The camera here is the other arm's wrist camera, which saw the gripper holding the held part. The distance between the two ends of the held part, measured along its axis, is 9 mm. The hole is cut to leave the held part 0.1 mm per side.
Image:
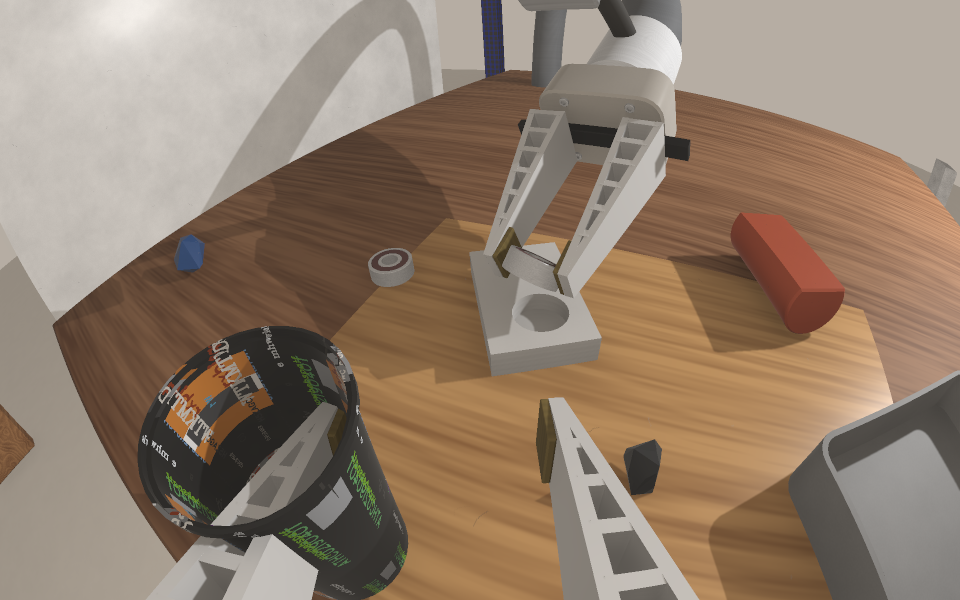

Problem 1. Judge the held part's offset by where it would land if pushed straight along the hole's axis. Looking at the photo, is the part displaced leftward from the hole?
Yes
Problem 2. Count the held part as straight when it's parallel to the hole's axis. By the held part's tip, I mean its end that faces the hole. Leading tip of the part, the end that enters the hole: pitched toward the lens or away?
Toward the lens
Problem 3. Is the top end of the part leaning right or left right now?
Right
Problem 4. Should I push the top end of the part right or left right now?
Left
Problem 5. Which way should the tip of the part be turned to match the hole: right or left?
Right
